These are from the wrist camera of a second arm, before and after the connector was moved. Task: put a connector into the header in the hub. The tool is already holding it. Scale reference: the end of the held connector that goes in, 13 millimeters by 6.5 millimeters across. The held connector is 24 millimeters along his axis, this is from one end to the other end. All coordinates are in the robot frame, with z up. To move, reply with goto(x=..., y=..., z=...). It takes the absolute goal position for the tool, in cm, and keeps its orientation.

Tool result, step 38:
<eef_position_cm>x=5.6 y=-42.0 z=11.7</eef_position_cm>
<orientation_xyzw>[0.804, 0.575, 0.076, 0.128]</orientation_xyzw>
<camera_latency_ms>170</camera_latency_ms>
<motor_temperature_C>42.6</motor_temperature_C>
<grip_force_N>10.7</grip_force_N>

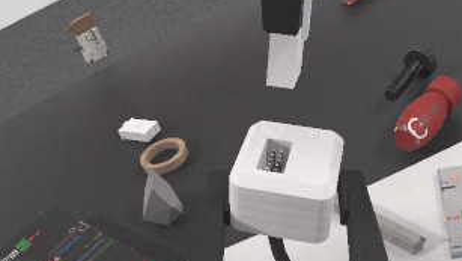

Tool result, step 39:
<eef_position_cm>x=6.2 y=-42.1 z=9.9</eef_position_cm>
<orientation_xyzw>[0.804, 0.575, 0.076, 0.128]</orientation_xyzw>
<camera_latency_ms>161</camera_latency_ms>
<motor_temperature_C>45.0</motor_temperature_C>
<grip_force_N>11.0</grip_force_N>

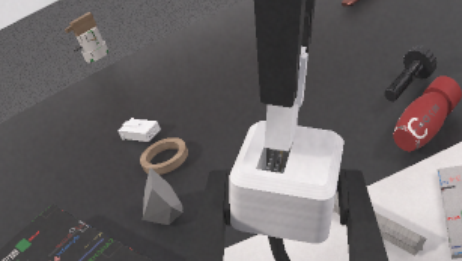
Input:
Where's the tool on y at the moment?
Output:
-42.1 cm
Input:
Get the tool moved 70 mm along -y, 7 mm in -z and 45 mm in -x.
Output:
goto(x=1.7, y=-49.1, z=9.2)
